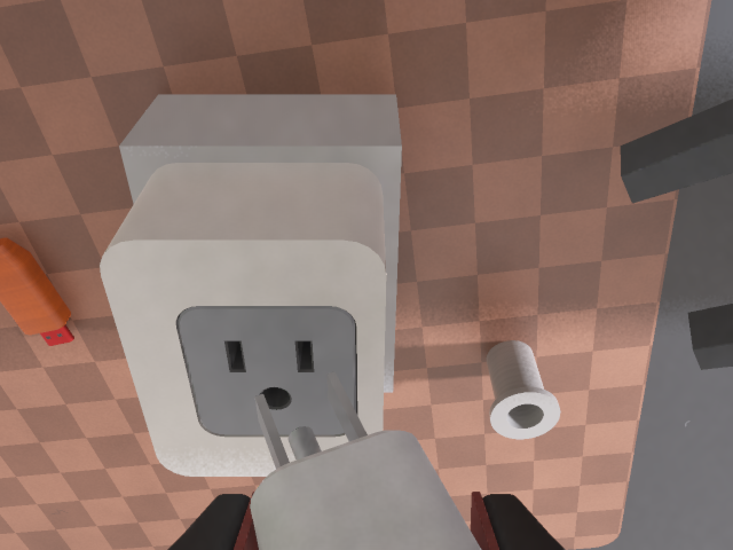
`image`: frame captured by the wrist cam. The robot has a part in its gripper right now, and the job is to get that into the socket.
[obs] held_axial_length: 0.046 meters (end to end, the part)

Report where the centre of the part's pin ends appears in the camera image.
(297, 413)
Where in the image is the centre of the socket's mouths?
(272, 376)
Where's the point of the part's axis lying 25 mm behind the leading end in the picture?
(350, 538)
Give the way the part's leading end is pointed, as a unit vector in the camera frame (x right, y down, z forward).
[-0.39, -0.59, 0.71]
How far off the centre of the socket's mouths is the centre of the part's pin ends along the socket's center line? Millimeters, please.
8.5 mm
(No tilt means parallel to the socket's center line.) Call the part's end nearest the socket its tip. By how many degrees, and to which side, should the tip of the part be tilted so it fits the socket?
23.6° to the right
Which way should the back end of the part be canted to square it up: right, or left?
It should be canted left.
